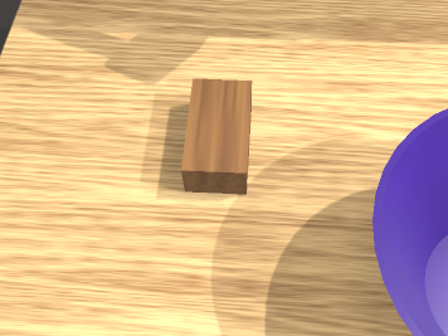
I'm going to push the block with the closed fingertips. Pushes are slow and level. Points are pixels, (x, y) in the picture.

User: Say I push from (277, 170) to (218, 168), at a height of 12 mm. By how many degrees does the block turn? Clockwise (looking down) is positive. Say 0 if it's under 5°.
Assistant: 35

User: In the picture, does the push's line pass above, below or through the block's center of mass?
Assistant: Below it

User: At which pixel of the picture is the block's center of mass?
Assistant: (219, 135)

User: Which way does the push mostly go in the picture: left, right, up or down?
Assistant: left
